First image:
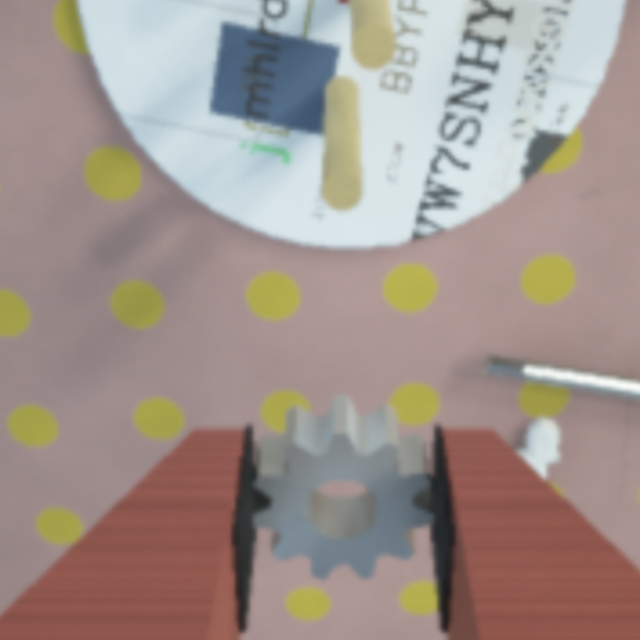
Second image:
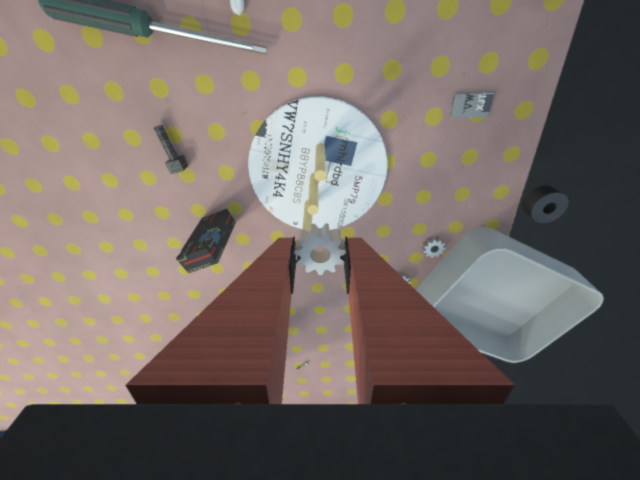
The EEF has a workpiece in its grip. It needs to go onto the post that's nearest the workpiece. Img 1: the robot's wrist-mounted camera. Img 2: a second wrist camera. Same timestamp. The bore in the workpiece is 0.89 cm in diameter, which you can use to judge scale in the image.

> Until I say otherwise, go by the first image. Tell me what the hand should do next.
Shift the workpiece 2.8 mm toward the viewer. Then slide it straight on.
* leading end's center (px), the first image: (342, 469)
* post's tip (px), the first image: (342, 191)
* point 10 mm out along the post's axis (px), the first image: (342, 211)
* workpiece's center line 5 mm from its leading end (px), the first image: (342, 493)
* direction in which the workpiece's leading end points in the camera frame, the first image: [0.00, -0.55, 0.83]
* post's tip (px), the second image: (320, 175)
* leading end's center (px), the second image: (320, 243)
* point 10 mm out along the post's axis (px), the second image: (320, 181)
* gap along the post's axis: 87.7 mm
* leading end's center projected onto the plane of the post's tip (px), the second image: (320, 172)
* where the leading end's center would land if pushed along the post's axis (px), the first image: (342, 205)
